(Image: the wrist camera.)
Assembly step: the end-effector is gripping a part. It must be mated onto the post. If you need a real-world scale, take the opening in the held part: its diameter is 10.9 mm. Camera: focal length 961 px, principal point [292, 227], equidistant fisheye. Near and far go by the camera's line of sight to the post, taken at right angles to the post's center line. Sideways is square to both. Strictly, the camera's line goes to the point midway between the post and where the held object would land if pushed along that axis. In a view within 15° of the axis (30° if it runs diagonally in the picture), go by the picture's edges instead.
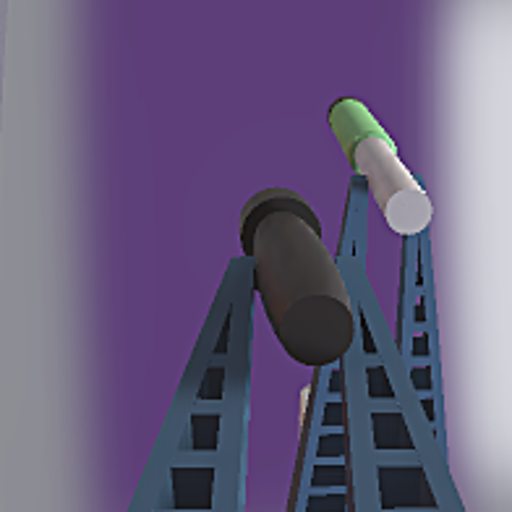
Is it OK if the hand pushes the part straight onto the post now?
Not yet. Swing the part's tail end 4° to the left and 2° further from the camera, pivoting on its leading end. Move the part 26.2 mm to the right and 11.3 mm further from the camera. Then slide it straight on.
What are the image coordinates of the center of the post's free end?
[408, 211]
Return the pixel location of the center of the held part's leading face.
[276, 224]
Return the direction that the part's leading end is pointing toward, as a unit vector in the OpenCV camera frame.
[-0.09, -0.20, 0.97]
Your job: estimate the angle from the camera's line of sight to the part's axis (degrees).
12
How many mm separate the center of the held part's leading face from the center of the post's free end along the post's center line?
14.0 mm
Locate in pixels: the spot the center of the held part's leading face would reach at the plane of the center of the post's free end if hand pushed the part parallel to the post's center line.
[274, 207]
